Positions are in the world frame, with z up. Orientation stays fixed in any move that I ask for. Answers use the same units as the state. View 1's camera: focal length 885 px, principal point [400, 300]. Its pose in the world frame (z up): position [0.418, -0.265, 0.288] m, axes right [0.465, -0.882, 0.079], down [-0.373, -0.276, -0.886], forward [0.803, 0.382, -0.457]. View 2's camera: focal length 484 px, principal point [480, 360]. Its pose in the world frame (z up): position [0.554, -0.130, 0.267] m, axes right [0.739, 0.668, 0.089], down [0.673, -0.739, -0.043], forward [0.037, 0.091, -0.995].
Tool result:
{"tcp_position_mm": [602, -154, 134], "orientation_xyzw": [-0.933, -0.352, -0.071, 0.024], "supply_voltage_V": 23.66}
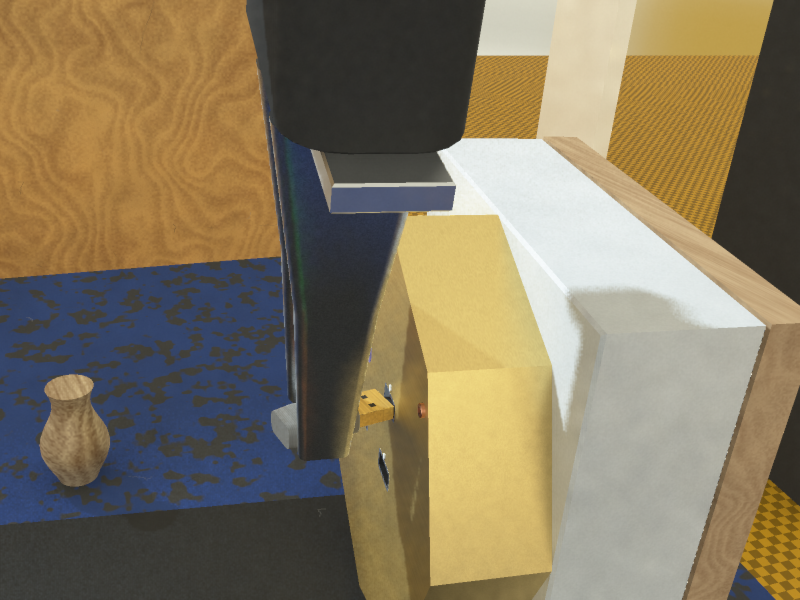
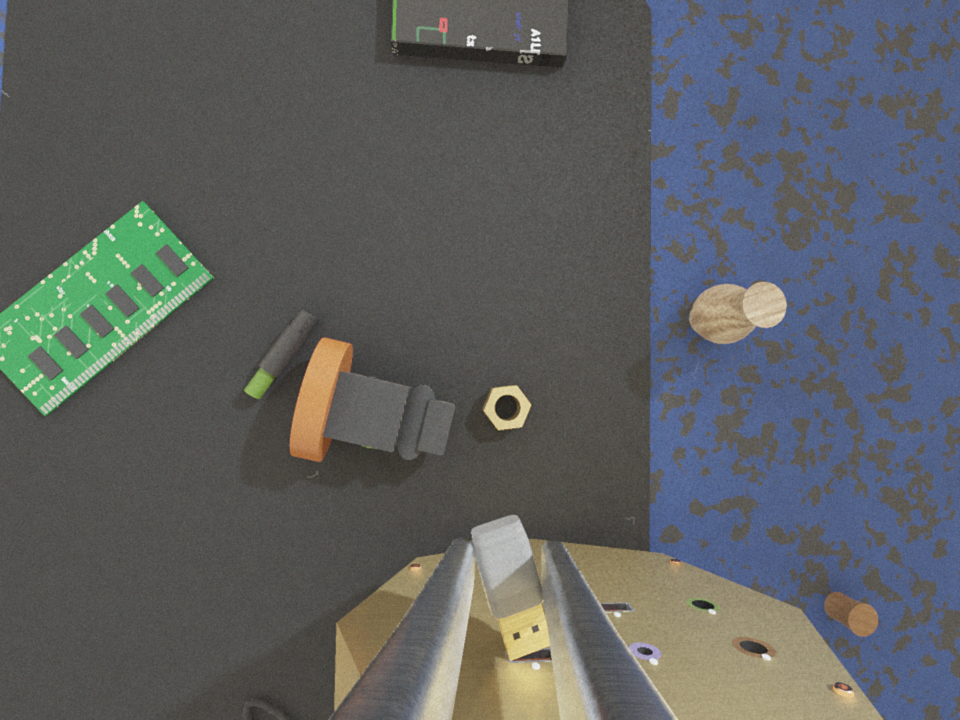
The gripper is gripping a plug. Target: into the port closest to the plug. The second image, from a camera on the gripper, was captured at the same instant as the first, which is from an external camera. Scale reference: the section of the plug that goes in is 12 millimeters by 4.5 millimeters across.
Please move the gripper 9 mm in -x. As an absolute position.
[593, -154, 134]

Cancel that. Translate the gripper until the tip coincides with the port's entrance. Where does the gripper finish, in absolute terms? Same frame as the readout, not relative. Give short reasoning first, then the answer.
Now at [602, -154, 134]
Move by [2, -1, 0]
x: 602 + 2 = 604
y: -154 - 1 = -155
z: 134 + 0 = 134
Final answer: [604, -155, 134]
